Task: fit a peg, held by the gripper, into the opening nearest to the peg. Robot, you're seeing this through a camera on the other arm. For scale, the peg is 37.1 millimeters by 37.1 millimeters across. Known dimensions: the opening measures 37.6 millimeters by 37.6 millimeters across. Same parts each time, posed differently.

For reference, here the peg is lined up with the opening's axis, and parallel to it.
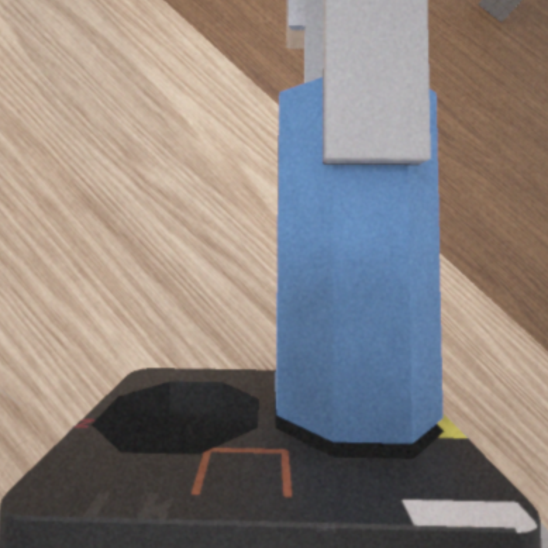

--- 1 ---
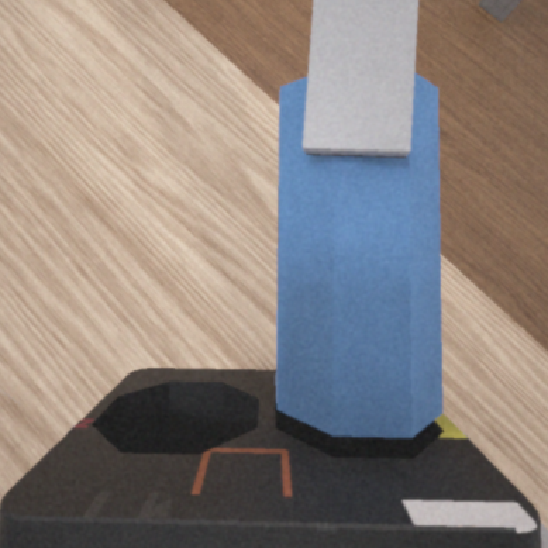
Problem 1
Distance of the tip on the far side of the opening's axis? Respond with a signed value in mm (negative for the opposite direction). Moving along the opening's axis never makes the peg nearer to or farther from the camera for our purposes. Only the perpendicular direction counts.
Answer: 0.0

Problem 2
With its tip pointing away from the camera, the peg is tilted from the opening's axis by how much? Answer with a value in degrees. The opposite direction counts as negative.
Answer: 0

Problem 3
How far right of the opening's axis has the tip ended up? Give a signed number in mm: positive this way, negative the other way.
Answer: 0.0
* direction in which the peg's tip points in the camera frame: [-0.01, 1.00, -0.07]
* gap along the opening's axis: 4.0 mm

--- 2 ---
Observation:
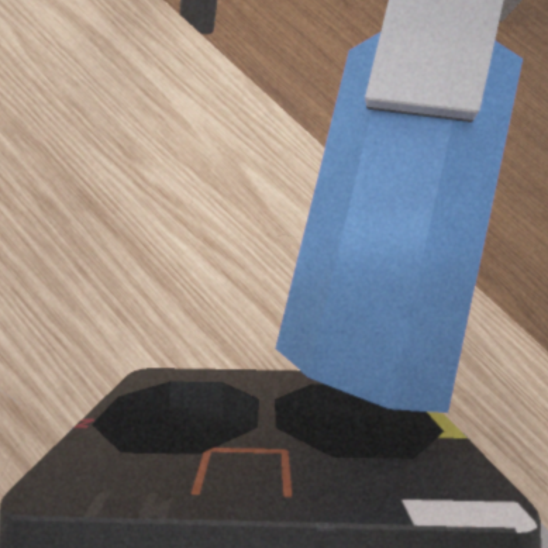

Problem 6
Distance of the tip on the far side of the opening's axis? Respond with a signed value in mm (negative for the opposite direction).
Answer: -4.8

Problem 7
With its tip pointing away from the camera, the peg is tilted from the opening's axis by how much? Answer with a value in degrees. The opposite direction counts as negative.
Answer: -4

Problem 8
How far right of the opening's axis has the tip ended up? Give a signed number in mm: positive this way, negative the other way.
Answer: 1.5
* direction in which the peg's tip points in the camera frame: [-0.25, 0.97, -0.08]
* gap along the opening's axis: 12.0 mm

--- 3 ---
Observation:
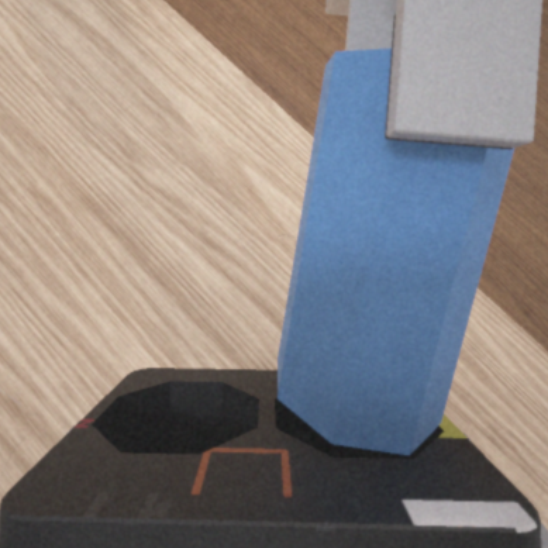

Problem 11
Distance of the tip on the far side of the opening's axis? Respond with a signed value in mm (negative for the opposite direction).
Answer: 0.0

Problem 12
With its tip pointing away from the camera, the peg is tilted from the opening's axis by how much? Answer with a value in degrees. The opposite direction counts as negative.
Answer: 13

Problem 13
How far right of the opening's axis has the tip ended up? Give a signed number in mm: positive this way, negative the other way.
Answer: 0.1
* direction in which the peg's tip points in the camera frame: [-0.14, 0.97, 0.19]
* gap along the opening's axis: 6.0 mm

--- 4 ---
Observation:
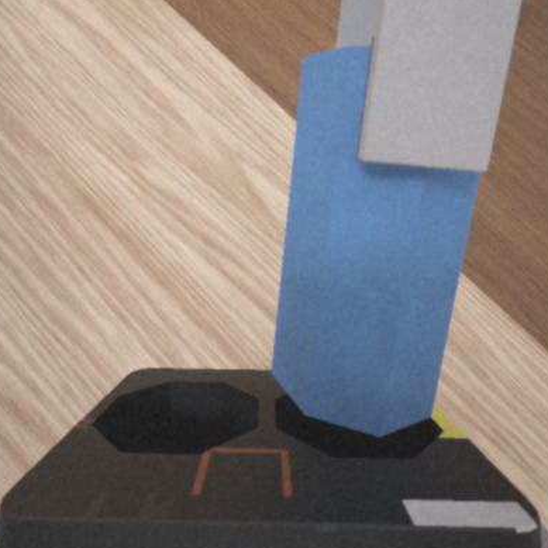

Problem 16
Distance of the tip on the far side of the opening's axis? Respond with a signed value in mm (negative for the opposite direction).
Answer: 3.1

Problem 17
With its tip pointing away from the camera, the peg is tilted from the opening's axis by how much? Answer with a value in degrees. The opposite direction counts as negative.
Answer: 14

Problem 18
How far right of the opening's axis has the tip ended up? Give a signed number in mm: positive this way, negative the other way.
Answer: -0.6
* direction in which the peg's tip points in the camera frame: [-0.09, 0.98, 0.20]
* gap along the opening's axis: 8.1 mm

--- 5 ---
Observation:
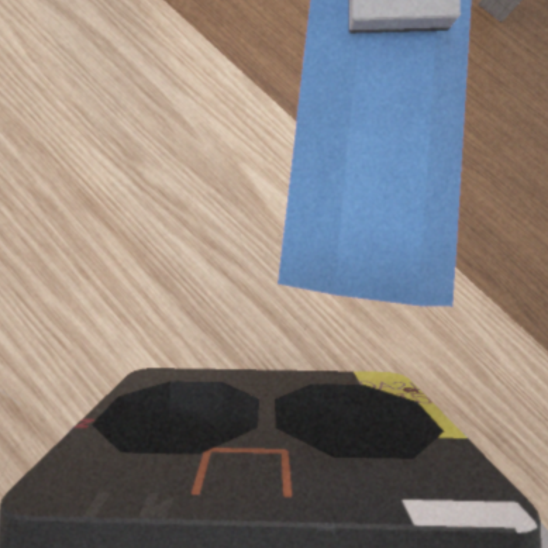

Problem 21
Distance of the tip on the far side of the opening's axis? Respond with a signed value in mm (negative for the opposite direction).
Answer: -5.6

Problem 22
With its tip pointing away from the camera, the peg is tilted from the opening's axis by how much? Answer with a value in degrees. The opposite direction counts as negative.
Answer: -4

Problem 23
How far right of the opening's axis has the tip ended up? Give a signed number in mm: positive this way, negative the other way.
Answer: 1.3
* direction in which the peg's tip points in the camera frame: [-0.12, 0.98, -0.12]
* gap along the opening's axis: 30.0 mm

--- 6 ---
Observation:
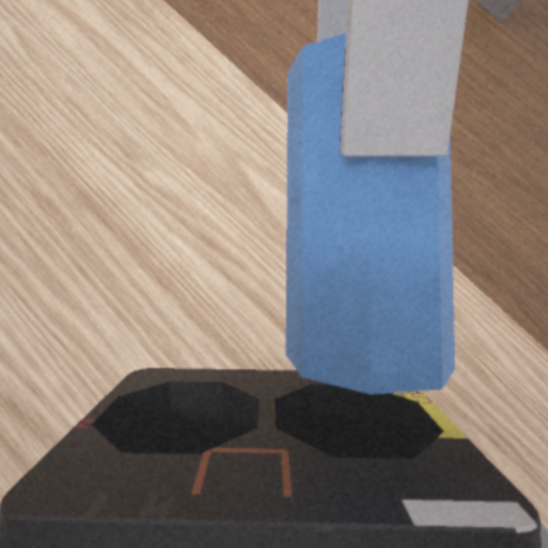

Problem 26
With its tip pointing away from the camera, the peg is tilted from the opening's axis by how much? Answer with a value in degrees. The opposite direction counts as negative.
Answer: 0

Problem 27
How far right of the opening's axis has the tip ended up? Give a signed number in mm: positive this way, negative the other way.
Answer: 3.4
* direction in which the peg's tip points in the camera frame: [-0.01, 1.00, -0.07]
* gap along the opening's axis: 12.5 mm
